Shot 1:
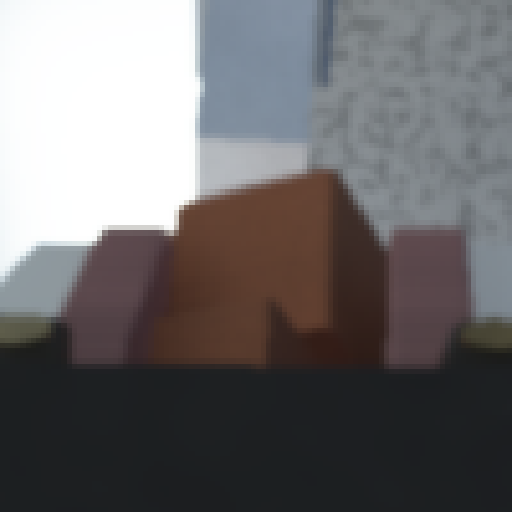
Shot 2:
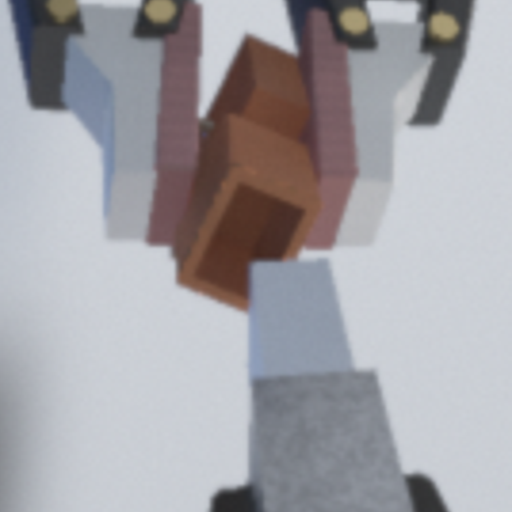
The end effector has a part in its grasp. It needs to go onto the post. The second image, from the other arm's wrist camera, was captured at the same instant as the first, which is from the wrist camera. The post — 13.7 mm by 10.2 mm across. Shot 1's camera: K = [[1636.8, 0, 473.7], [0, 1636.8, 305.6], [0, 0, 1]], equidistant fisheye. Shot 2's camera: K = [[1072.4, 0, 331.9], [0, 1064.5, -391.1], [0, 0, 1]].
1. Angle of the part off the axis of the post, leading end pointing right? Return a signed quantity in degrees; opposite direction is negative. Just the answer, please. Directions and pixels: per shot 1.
0
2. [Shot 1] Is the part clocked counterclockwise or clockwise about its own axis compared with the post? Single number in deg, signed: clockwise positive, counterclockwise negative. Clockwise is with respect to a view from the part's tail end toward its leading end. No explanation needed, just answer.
-25
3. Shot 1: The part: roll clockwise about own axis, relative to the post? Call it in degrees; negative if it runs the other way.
-25
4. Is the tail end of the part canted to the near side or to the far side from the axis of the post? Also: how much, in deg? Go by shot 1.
Far side, 2 degrees
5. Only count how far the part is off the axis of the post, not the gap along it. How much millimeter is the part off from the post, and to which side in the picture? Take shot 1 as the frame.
4.4 mm to the right
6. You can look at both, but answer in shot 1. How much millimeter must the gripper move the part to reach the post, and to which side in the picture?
4.4 mm to the left
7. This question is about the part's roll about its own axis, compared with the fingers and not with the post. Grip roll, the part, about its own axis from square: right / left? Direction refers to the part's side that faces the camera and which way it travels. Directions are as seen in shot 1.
Left
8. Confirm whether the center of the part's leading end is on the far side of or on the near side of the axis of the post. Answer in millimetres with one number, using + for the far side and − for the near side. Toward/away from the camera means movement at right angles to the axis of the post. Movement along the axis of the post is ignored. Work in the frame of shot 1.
-3.9
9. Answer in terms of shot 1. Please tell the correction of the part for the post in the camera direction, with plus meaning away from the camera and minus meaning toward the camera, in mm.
+3.9 mm
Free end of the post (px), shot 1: (248, 192)
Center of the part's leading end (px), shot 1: (295, 245)
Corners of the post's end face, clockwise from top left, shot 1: (190, 137), (308, 144), (301, 244), (191, 238)
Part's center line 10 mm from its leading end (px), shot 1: (290, 345)
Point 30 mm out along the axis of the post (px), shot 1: (226, 485)
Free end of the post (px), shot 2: (288, 312)
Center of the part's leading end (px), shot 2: (249, 243)
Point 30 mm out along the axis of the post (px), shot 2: (266, 182)
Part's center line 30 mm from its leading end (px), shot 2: (235, 137)
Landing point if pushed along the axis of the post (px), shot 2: (255, 285)
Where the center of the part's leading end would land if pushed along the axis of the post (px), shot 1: (299, 167)
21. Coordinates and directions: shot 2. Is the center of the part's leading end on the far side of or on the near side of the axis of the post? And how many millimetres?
Near side, 4.5 mm
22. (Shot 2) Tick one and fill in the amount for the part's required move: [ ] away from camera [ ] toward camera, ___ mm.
Away from camera, 4.5 mm
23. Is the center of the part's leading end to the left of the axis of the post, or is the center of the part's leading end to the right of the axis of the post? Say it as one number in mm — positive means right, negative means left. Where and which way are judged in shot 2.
-3.7
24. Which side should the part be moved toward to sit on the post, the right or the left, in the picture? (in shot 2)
right
